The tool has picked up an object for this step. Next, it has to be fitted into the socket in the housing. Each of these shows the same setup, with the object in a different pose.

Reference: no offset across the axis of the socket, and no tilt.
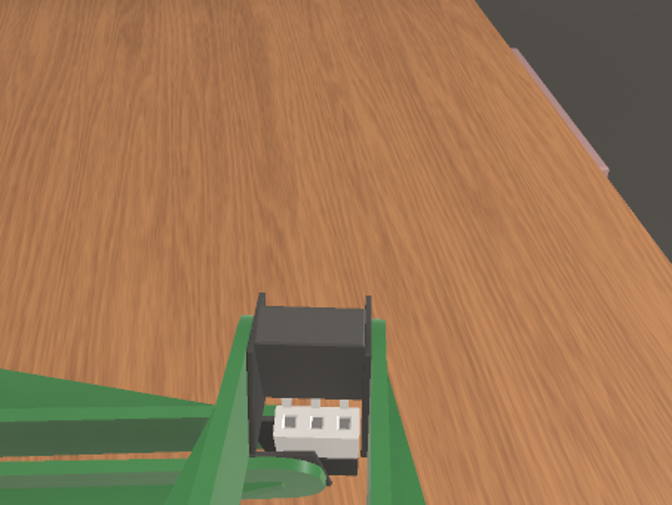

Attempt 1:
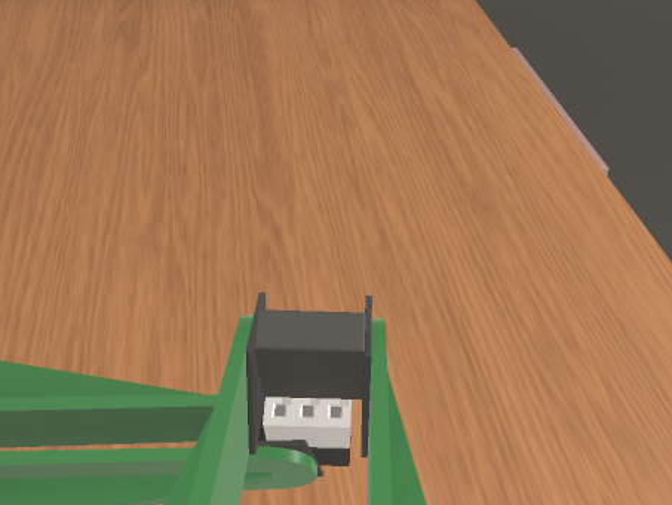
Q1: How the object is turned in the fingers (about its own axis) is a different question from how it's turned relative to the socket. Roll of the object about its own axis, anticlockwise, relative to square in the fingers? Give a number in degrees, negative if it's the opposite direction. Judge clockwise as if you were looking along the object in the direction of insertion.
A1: 0
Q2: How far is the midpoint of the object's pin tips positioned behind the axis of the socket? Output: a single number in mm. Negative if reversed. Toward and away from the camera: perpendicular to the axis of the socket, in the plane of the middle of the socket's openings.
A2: -0.3
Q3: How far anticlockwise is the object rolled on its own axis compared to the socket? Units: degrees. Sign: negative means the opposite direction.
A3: 0
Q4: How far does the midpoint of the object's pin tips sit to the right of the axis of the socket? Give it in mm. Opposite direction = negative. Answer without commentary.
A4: 1.6
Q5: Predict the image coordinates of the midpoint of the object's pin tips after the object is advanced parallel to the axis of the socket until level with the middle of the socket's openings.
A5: (316, 411)
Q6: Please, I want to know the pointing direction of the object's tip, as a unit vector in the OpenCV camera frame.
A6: [-0.03, 0.62, 0.78]

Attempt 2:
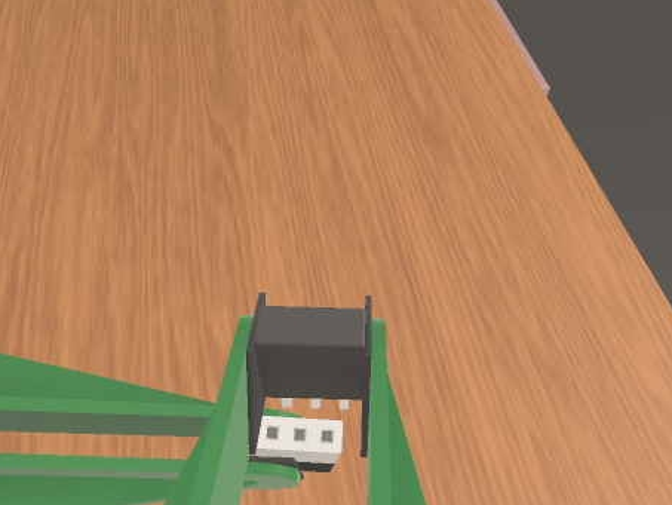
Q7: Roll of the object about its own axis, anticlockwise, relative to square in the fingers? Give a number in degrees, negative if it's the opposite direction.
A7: 0
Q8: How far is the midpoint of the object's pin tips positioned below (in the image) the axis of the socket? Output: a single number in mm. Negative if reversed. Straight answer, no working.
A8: -3.3
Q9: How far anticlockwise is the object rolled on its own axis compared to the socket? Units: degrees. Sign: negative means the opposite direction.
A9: 0
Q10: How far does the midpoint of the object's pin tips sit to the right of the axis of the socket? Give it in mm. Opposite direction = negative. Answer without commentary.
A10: 2.1
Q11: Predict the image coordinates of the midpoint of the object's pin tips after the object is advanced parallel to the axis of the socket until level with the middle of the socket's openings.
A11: (312, 416)
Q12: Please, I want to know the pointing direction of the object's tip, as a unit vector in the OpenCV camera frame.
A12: [-0.03, 0.65, 0.76]

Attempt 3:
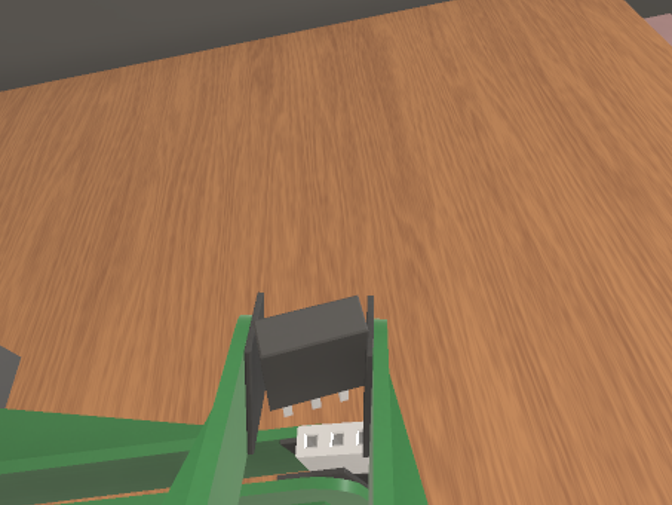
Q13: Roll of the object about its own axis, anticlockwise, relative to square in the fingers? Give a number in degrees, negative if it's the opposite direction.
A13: 17
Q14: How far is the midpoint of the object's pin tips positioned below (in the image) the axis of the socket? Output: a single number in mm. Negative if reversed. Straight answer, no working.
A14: -2.5
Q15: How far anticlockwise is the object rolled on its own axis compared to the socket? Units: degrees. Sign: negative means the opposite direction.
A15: 17
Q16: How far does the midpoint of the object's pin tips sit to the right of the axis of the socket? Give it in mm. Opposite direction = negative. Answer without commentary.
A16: -0.9
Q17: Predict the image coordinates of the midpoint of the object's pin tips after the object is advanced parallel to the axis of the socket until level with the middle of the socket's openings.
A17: (332, 425)
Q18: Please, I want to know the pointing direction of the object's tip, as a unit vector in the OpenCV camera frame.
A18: [-0.03, 0.65, 0.76]

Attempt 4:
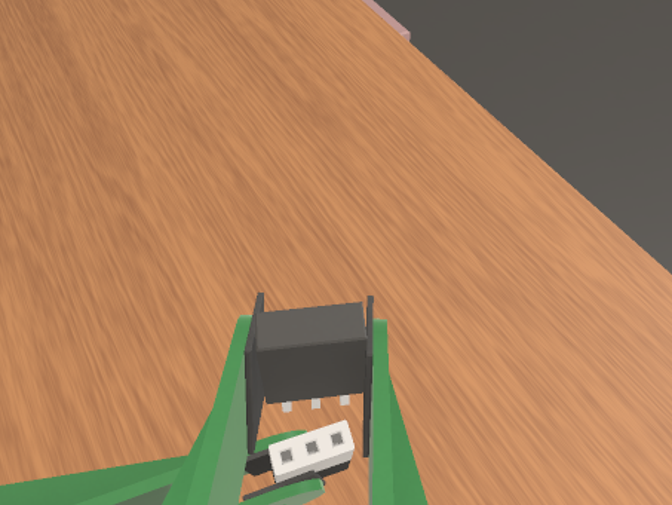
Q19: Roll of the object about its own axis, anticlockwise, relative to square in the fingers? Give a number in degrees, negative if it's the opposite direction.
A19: 8
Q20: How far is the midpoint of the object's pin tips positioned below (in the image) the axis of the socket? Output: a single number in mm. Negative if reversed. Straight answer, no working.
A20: -3.9
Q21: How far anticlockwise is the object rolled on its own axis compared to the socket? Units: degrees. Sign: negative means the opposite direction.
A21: -12
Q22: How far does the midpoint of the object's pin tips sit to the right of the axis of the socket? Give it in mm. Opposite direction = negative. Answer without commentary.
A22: 0.2
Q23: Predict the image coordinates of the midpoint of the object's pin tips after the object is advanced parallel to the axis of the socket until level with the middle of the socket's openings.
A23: (313, 425)
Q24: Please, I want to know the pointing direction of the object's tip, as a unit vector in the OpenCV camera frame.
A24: [-0.03, 0.65, 0.76]

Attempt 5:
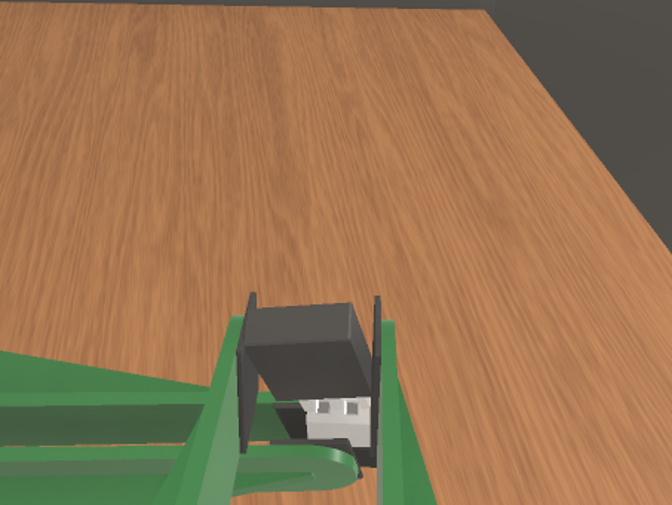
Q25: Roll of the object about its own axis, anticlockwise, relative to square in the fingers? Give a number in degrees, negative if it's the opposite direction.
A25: 0
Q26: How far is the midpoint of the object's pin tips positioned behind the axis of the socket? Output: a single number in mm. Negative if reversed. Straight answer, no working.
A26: -0.1
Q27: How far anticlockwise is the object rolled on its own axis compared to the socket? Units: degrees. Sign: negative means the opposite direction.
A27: 1
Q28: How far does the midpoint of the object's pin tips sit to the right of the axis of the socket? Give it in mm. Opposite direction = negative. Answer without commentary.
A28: -2.6
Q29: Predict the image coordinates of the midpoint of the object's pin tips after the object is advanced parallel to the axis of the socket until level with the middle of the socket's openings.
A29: (337, 408)
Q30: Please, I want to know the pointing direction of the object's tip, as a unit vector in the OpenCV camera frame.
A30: [0.15, 0.66, 0.74]

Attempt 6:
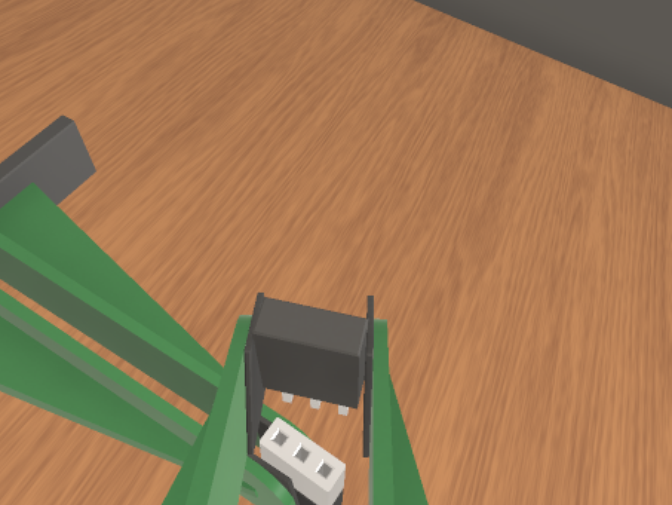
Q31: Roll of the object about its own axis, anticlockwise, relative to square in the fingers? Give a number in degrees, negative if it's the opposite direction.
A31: -11
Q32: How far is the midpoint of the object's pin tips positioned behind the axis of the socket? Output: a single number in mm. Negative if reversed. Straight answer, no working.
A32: 4.5
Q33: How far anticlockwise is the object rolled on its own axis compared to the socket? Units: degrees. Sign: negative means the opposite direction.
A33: 21
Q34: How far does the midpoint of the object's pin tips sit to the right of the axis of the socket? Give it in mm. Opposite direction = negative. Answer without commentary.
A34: 2.5
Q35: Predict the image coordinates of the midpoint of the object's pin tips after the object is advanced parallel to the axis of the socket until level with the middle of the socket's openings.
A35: (315, 428)
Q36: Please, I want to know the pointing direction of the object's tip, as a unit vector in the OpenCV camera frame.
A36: [-0.03, 0.65, 0.76]

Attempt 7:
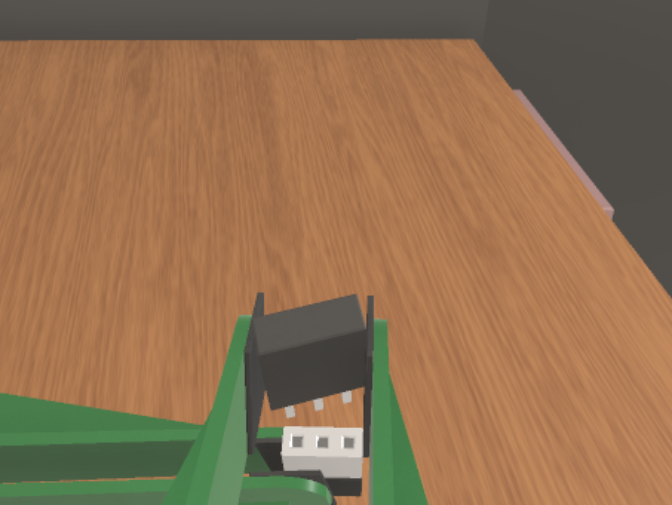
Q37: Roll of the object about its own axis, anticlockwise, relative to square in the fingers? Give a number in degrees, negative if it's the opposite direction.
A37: 16
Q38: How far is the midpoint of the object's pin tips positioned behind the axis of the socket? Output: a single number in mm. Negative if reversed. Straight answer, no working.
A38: -1.6
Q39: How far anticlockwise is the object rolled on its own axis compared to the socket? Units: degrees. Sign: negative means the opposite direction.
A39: 16
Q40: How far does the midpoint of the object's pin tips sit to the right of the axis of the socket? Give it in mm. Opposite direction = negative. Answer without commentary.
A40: -0.3
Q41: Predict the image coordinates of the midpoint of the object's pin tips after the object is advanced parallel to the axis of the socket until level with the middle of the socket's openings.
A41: (321, 450)
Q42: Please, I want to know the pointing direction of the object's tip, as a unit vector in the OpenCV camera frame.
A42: [-0.01, 0.66, 0.75]
